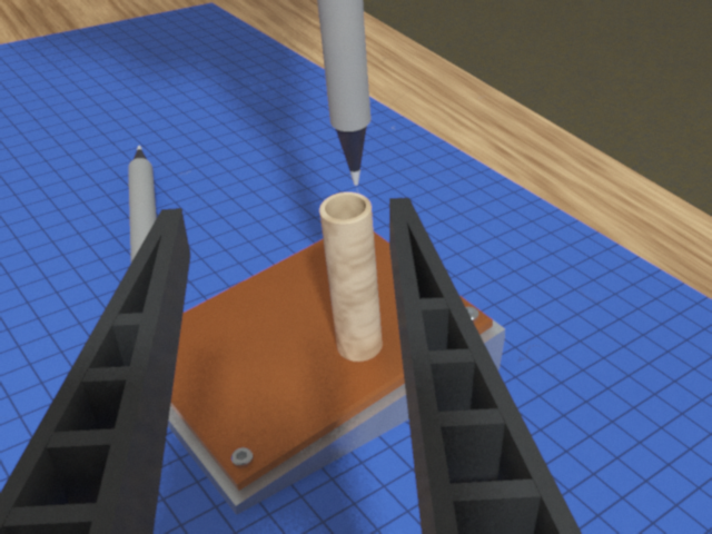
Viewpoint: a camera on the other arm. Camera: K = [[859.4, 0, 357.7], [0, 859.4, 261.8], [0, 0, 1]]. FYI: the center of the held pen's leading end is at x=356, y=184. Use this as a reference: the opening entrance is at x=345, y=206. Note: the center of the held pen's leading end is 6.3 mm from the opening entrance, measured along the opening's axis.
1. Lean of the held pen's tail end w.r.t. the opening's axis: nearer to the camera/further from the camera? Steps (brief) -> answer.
If it were straight, the held pen would be seen about 55° from end-on
It's seen about 53° from end-on
Its tail end leans 55 - 53 = 2° nearer to the camera, so its leading end points further from the camera
Final answer: Nearer
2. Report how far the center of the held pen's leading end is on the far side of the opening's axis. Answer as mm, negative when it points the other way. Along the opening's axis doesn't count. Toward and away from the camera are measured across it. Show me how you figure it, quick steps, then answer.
Leading end at x=356, y=184, opening at x=345, y=206
Gap along the axis ≈ 6.3 mm
Pushed straight in, it lands at x=357, y=202
Its miss has a component of 3.5 px further from the camera
Scale that way ≈ 2.12 px/mm
Offset = 3.5 / 2.12 = 1.7 mm
Final answer: +1.7
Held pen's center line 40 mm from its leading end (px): x=344, y=54
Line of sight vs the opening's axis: 53°
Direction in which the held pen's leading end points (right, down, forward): [0.07, 0.73, 0.68]
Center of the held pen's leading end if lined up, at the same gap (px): x=343, y=188
